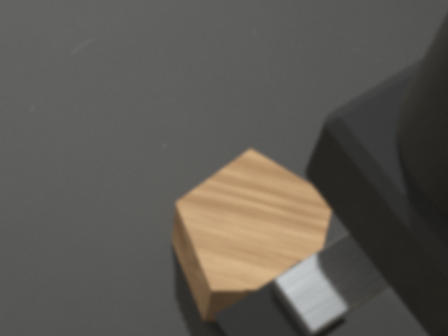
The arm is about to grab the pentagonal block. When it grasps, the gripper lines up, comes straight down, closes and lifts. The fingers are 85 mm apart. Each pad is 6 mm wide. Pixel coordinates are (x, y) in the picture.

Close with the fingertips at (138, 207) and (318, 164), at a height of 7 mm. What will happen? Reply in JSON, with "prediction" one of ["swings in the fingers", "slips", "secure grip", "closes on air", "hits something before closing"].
{"prediction": "slips"}
